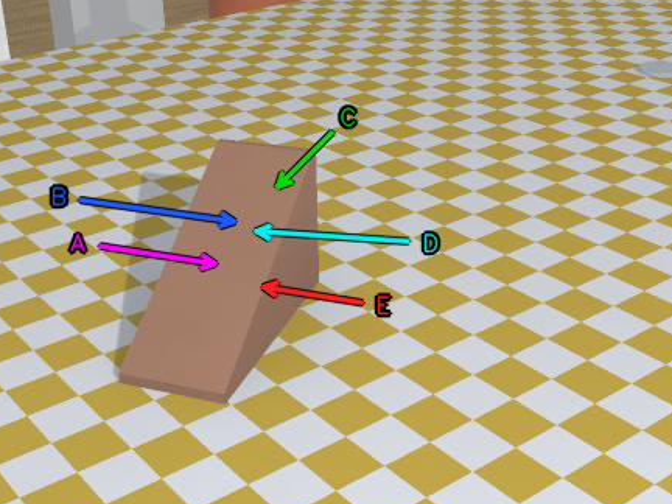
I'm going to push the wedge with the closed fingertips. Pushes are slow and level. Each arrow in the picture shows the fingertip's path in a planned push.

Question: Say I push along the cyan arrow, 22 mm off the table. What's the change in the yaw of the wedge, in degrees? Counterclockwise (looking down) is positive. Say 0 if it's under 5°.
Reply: 29

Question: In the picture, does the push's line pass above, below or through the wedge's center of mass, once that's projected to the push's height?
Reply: Above it

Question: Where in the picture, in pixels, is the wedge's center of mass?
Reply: (238, 266)

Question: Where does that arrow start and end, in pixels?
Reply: From (407, 241) to (256, 231)
